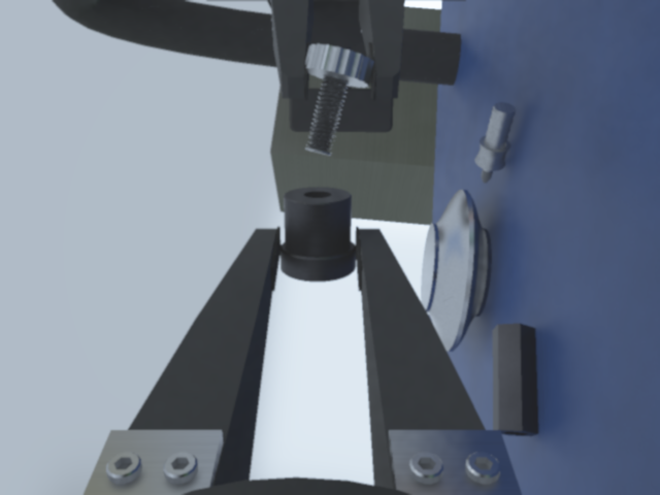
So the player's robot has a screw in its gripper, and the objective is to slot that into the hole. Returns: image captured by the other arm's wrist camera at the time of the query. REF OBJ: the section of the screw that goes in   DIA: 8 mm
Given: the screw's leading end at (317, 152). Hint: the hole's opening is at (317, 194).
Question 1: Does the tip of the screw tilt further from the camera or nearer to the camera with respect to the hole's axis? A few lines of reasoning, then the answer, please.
If it were straight, the screw would be seen about 80° from end-on
It's seen about 92° from end-on
Its rear end leans 92 - 80 = 12° further from the camera, so its tip points nearer to the camera
So: Nearer
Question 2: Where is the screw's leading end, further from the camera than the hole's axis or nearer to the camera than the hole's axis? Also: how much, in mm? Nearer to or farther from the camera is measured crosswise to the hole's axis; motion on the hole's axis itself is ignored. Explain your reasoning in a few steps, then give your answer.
Tip at (317, 152), hole at (317, 194)
Gap along the axis ≈ 13.4 mm
Pushed straight in, it lands at (318, 197)
Its miss has a component of 3.1 px nearer to the camera
Scale that way ≈ 0.82 px/mm
Offset = 3.1 / 0.82 = 3.8 mm
So: Nearer, 3.8 mm
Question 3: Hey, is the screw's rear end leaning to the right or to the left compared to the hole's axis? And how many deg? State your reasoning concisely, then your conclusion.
Tip at (317, 152)
20 mm back along its center line: (334, 84)
If it were straight, that would be at (317, 81)
The difference has a component of 17.7 px to the right
At about 3.54 px/mm, that's 17.7 / 3.54 = 5.0 mm
Its rear end leans asin(5.0 / 20) = 14° that way, so its tip points to the left
So: Right, 14°
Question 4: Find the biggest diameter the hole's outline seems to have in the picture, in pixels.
28 px
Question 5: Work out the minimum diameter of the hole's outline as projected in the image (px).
7 px
